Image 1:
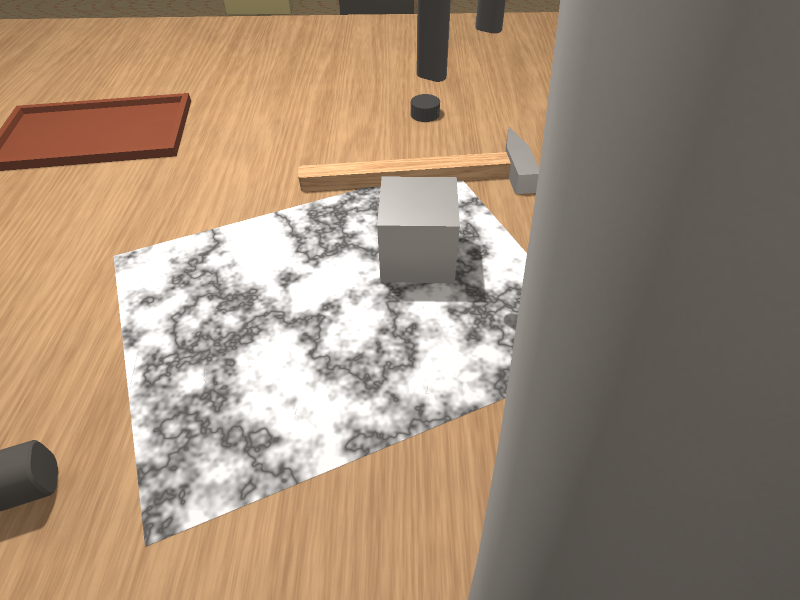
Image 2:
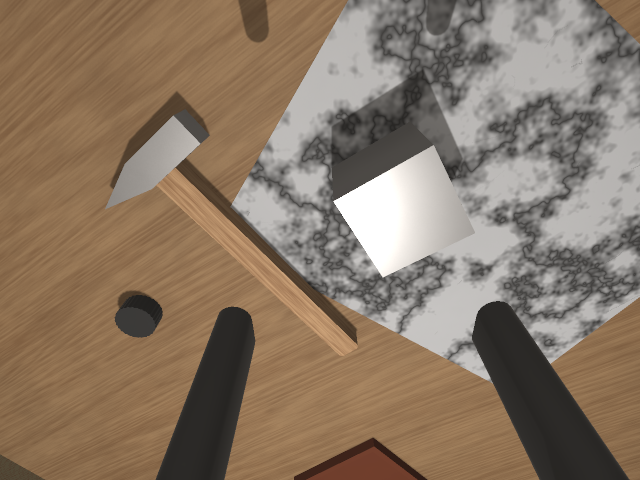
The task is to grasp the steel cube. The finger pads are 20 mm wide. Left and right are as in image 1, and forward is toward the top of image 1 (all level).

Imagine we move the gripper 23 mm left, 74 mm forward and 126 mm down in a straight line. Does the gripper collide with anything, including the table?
No
